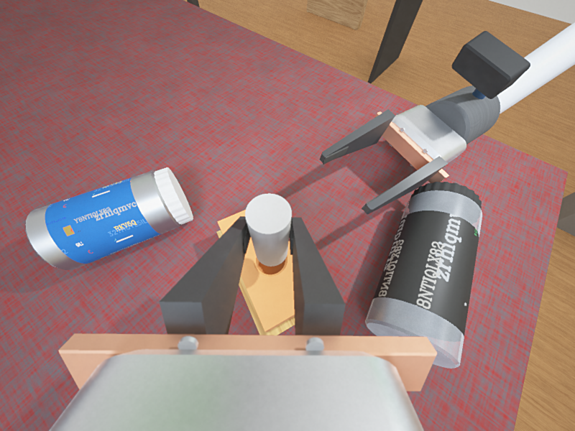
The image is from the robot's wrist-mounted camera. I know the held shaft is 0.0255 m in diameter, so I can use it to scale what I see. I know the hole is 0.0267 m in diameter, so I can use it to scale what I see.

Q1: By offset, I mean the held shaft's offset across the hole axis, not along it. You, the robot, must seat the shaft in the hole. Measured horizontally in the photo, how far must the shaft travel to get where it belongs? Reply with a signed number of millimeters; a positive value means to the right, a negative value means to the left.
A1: -1.5 mm
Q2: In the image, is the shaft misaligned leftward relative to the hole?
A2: No
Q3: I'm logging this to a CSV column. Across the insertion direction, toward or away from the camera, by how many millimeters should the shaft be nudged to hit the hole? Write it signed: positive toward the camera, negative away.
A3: -1.7
